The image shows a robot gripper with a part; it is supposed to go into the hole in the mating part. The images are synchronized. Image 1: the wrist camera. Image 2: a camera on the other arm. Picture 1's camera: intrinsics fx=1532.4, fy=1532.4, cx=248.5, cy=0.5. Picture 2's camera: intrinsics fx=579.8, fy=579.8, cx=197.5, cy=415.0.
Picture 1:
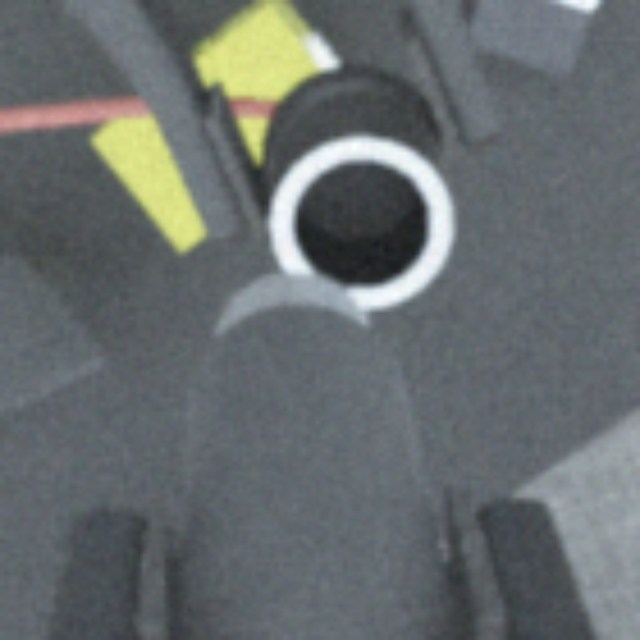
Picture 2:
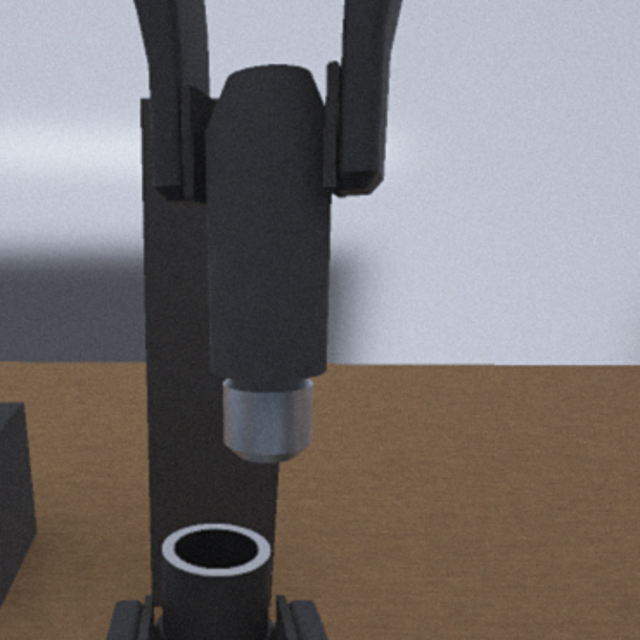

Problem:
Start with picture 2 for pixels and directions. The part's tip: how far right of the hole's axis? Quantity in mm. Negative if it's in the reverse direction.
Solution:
8.2

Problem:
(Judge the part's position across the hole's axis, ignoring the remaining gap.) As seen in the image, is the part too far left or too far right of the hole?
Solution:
Too far right
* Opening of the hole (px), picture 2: (216, 547)
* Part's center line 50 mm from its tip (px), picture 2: (268, 121)
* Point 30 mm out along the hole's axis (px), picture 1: (379, 356)
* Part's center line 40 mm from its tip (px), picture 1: (311, 584)
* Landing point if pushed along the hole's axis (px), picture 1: (291, 265)
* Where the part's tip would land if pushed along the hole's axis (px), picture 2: (264, 543)
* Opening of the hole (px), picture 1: (361, 224)
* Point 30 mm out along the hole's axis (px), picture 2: (218, 374)

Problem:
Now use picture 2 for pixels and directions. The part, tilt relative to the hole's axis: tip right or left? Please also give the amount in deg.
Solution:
Right, 2°

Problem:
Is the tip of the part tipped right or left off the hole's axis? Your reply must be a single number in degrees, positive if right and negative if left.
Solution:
2
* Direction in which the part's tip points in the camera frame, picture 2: [0.03, 0.96, 0.26]

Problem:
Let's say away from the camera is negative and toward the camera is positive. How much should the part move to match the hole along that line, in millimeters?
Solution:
+2.1 mm

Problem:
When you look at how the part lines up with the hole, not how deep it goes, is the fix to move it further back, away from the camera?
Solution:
No
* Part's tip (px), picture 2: (267, 452)
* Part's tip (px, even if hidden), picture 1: (292, 335)

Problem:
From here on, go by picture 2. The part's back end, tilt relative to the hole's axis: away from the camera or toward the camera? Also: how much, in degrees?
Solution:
Toward, 1°

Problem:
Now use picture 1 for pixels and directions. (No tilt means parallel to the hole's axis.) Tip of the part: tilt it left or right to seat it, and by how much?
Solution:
Right by 2°

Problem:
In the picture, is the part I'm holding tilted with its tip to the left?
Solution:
Yes
